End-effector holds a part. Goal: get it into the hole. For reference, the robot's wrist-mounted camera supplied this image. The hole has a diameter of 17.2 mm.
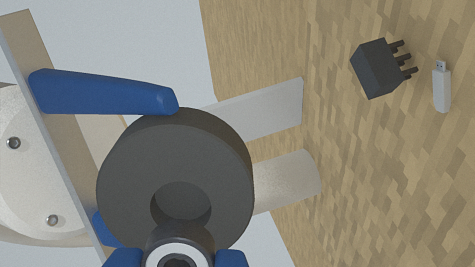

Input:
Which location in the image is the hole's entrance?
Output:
(180, 208)

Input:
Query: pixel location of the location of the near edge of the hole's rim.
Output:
(186, 182)

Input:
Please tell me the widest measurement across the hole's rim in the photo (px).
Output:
62

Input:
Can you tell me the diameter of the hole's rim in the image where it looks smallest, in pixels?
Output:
53

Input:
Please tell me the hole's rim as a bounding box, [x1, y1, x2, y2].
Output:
[149, 181, 211, 234]

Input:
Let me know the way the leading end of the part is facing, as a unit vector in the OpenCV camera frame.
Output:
[0.00, -0.36, 0.93]

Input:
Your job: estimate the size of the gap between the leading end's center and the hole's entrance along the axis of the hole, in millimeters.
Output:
17.0

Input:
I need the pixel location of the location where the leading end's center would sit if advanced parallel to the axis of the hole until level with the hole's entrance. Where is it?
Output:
(188, 212)

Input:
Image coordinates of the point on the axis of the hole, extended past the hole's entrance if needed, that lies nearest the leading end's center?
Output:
(172, 245)
